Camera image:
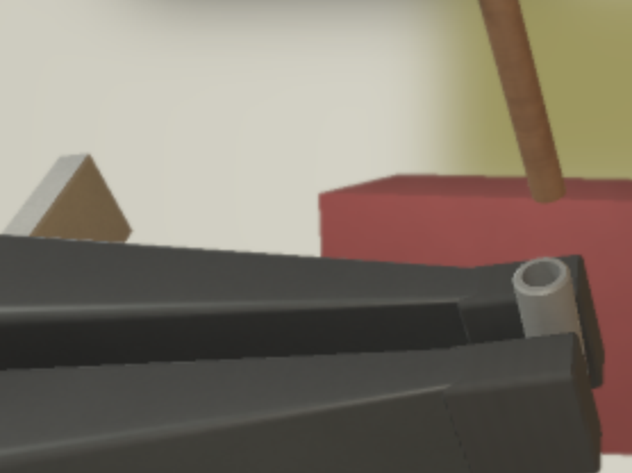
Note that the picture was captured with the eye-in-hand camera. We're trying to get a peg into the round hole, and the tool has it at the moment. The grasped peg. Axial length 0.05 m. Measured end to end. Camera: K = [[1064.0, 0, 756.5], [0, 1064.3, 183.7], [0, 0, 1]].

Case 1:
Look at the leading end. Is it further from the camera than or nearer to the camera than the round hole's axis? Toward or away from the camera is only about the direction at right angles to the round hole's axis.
Further
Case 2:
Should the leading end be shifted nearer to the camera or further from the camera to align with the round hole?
Nearer
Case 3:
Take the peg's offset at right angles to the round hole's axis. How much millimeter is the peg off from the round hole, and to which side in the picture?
3 mm to the right
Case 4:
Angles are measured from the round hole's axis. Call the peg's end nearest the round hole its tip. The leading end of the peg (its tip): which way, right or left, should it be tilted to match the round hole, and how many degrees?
Left, 3°
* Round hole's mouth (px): [541, 274]
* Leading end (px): [549, 192]
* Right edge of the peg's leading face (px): [566, 188]
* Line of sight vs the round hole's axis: 50°
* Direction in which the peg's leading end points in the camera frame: [0.09, 0.80, 0.60]
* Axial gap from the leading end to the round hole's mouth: 6 mm
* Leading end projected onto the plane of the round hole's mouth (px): [556, 229]
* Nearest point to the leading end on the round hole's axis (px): [533, 237]
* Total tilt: 3°
